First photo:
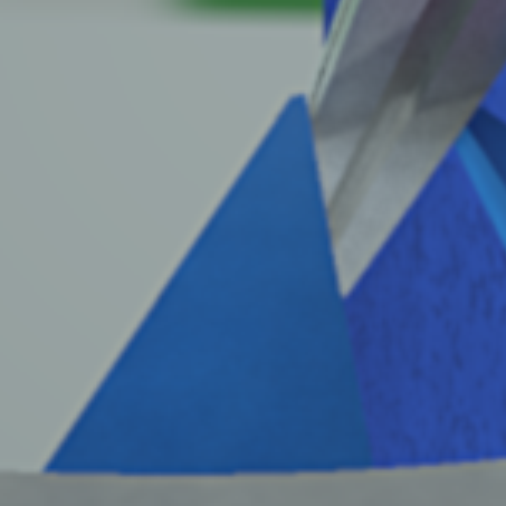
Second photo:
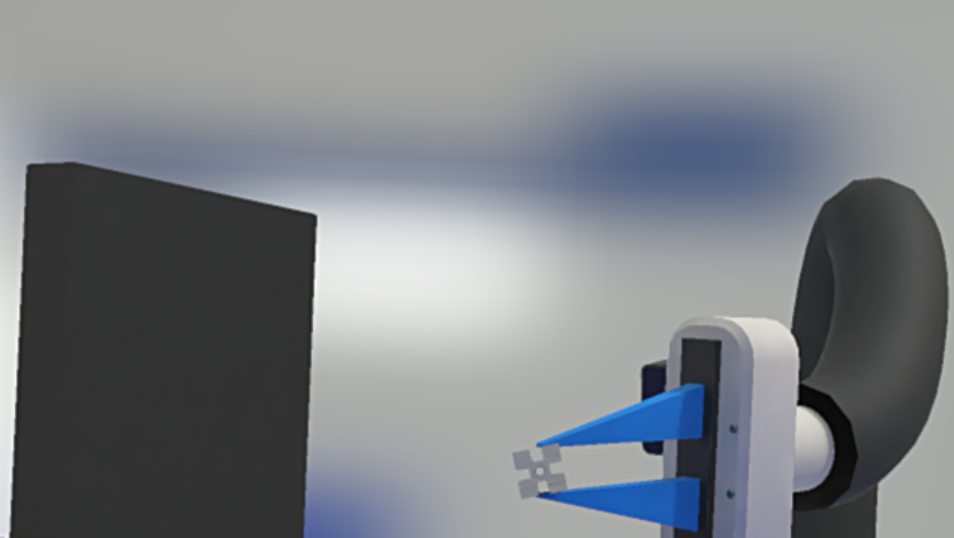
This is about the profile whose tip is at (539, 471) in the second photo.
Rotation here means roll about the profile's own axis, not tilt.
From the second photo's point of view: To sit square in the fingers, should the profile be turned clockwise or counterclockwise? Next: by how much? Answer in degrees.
14 degrees clockwise
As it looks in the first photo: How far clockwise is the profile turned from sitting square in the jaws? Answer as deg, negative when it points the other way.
14
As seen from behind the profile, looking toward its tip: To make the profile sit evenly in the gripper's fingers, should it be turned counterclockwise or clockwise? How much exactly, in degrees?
14 degrees counterclockwise
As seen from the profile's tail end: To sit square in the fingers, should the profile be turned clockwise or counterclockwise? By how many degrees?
14 degrees counterclockwise
